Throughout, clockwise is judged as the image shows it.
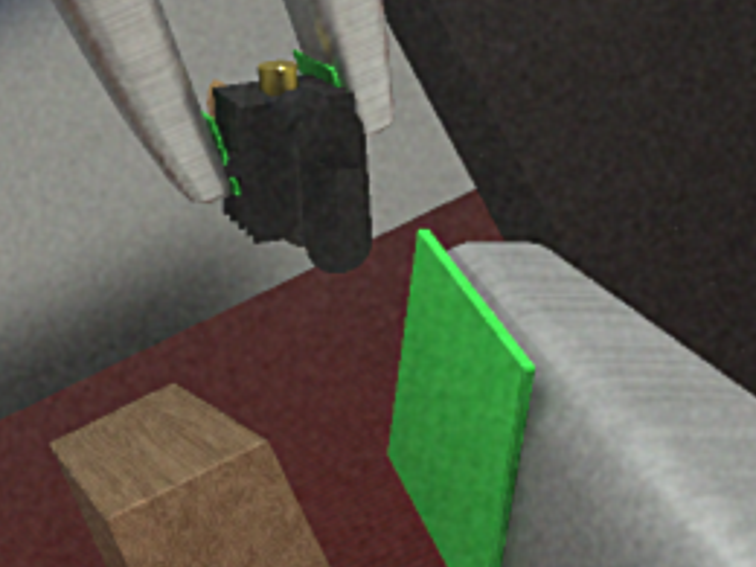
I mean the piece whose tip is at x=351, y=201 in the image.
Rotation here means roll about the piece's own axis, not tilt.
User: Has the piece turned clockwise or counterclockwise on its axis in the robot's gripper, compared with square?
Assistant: clockwise
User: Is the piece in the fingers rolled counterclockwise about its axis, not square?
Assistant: no
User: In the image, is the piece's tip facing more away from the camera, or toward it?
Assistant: toward
